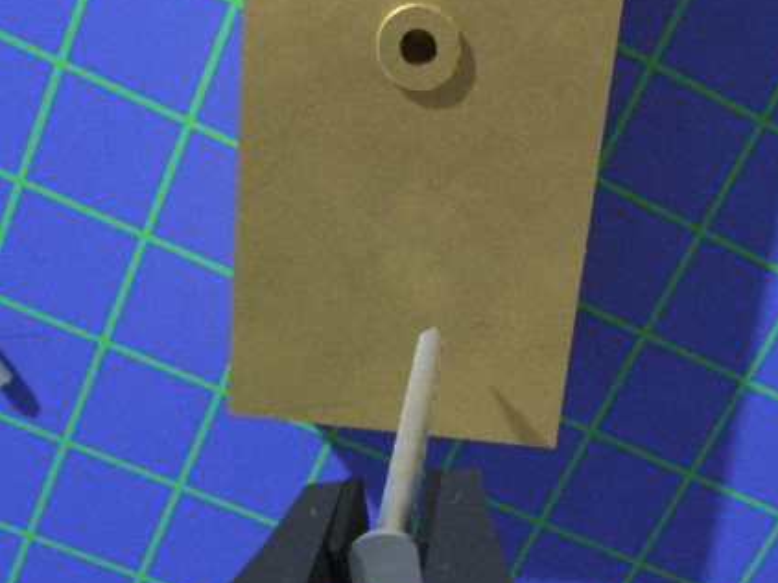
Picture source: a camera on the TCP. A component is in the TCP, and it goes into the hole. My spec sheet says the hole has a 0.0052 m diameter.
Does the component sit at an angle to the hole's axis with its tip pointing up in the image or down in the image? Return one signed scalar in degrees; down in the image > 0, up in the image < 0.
0

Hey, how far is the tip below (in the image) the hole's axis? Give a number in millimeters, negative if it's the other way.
+39.5

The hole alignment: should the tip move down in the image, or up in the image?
up
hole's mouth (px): [418, 47]
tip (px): [433, 329]
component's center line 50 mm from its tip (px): [402, 487]
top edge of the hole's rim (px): [417, 28]
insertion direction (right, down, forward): [-0.07, -0.37, 0.93]
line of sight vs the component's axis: 20°
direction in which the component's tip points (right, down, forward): [-0.06, -0.37, 0.93]

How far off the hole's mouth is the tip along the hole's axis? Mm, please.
Can't tell exactly from nearly end-on: roughly 1 to 18 mm. A side view would settle it.
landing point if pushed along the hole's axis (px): [435, 317]
